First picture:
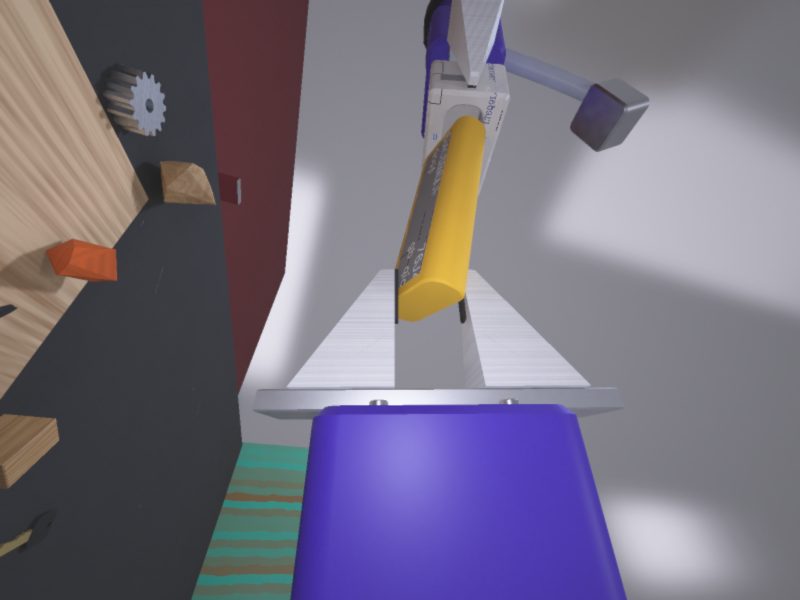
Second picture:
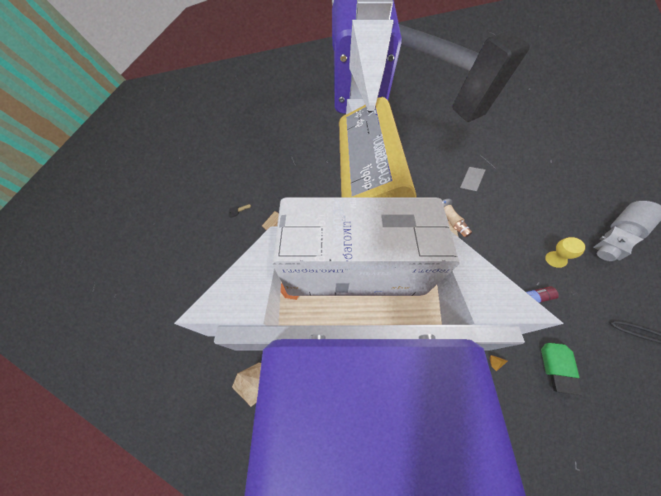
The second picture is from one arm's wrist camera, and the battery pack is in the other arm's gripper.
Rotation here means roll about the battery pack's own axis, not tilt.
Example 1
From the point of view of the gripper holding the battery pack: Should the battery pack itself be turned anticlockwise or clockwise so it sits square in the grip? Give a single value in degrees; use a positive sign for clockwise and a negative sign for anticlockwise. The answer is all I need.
-29
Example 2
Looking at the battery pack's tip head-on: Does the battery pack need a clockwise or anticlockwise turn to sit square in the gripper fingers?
Clockwise
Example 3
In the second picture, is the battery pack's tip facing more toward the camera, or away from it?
Toward
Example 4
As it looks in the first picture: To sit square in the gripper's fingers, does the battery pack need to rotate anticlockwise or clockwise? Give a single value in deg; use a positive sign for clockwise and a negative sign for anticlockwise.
-29
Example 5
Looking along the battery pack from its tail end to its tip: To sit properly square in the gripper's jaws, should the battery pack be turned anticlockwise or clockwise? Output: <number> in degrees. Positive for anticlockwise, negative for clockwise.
29
